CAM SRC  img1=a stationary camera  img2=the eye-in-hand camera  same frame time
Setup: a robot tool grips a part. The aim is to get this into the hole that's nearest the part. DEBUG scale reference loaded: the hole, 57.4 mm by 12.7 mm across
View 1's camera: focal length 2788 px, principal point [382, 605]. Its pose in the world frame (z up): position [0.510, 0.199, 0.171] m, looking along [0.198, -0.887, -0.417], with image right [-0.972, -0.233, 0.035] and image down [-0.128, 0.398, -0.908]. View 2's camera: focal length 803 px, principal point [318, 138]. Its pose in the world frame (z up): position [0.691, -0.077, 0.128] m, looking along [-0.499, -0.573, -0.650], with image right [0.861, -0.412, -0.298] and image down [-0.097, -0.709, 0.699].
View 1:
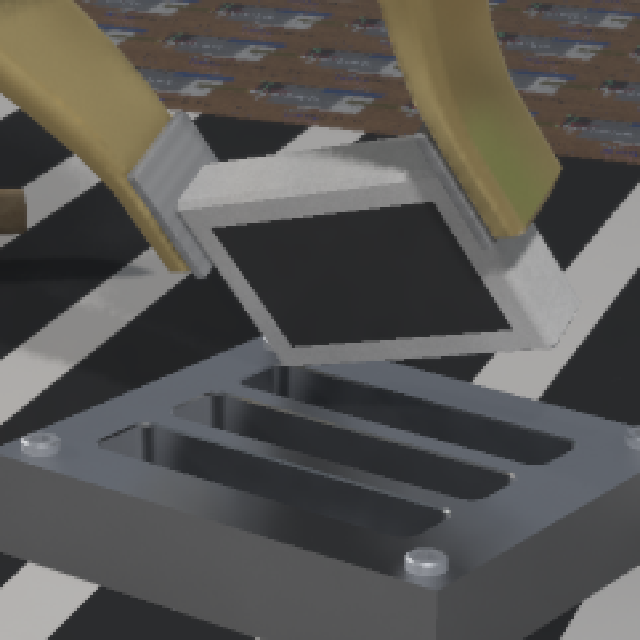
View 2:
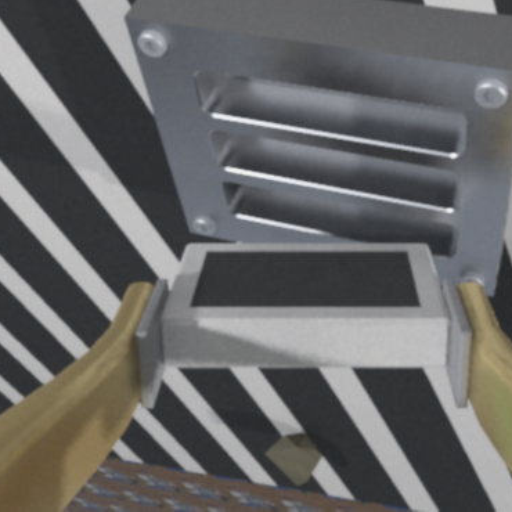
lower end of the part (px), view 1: [429, 338]
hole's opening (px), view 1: [403, 411]
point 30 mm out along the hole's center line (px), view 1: [411, 227]
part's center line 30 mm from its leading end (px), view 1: [334, 191]
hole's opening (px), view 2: [335, 220]
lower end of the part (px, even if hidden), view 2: [307, 262]
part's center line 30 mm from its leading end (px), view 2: [305, 331]
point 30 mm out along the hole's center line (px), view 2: [295, 327]
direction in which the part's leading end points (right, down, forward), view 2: [0.00, -0.30, 0.95]
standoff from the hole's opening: 1.2 cm
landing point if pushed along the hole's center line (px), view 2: [323, 221]
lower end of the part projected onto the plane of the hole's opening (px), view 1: [426, 413]

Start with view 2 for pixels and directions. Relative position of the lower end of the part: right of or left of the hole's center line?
left

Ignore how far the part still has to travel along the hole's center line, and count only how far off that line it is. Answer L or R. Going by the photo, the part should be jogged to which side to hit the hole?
R

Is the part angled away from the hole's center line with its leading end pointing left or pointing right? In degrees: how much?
left, 9°

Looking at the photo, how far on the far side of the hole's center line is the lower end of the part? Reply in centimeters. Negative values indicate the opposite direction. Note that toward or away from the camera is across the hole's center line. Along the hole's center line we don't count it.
+0.2

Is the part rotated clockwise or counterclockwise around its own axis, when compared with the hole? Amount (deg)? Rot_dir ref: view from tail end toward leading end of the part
0°

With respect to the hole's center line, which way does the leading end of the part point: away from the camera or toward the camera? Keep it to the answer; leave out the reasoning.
away

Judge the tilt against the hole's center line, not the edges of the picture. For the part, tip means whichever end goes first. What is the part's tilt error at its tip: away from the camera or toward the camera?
The tip is off by 33° away from the camera.

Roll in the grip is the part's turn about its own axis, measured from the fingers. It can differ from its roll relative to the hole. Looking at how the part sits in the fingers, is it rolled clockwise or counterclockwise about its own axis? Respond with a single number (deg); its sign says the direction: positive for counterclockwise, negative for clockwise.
0

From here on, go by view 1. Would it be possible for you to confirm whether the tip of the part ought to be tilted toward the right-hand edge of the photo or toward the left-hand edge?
It ought to be tilted toward the left-hand edge.

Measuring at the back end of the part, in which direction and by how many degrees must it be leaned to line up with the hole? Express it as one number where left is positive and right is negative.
-30°

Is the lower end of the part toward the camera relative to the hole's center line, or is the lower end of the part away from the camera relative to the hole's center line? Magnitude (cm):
0.0 cm

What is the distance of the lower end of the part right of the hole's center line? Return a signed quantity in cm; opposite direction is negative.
+0.4

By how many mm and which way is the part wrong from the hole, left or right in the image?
4 mm right
